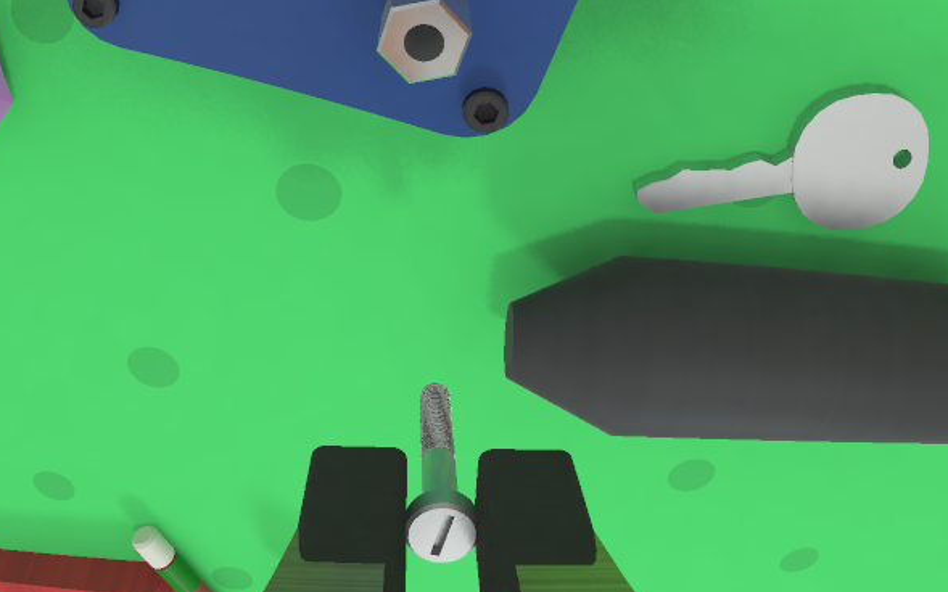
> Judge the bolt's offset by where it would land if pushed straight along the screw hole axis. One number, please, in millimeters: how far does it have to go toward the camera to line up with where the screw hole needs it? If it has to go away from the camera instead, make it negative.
+45 mm
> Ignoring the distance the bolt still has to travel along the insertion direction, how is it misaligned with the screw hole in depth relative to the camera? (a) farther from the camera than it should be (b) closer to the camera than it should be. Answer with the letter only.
a
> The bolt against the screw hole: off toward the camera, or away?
away
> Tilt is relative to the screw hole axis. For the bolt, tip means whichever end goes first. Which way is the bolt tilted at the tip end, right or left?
Left
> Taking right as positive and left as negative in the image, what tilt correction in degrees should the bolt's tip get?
2°
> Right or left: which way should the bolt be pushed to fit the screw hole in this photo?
It should be pushed to the left.
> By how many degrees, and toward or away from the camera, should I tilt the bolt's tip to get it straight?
17 degrees, toward the camera.
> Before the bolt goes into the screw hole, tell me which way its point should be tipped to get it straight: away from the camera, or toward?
Toward
